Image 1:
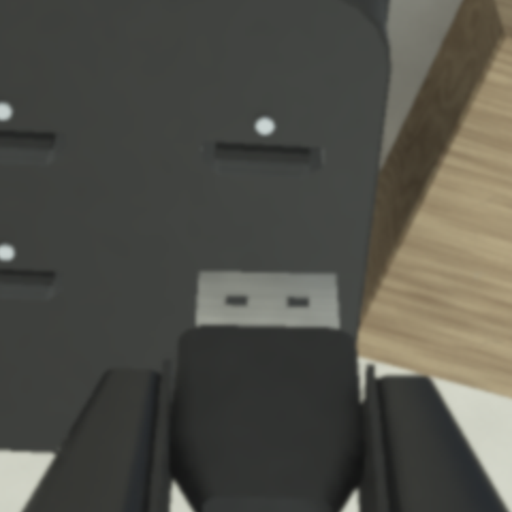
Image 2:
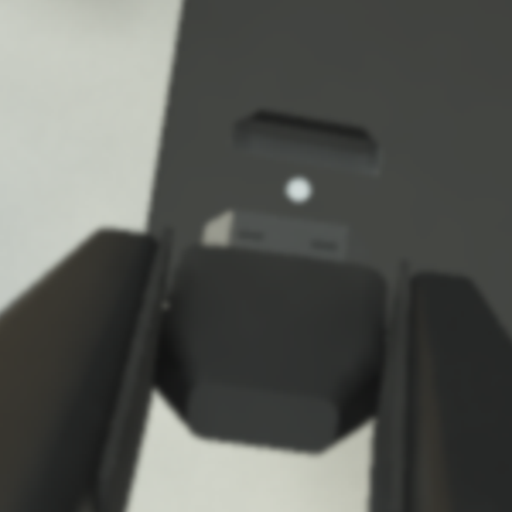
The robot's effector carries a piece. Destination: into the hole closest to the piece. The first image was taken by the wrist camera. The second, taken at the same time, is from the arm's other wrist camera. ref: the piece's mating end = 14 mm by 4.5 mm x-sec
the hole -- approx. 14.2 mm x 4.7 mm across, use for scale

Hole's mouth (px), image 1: (262, 160)
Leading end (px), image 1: (267, 288)
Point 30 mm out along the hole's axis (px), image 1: (260, 355)
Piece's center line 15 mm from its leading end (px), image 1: (266, 403)
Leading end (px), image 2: (287, 239)
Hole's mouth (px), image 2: (308, 140)
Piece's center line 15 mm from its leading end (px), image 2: (274, 331)
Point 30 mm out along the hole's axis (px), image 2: (285, 303)
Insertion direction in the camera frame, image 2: [0.03, -0.36, 0.93]
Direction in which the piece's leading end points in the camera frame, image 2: [0.03, -0.36, 0.93]
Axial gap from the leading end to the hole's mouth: 20 mm
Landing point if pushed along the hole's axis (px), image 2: (302, 135)
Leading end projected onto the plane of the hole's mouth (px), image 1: (267, 164)

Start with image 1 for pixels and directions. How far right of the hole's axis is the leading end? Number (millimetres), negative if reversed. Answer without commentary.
1

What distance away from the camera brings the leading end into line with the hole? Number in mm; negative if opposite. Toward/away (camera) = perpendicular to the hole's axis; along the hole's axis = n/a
-1

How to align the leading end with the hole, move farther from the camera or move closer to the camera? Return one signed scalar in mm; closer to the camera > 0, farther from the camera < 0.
1

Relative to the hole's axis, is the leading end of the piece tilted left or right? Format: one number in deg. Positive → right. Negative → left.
0
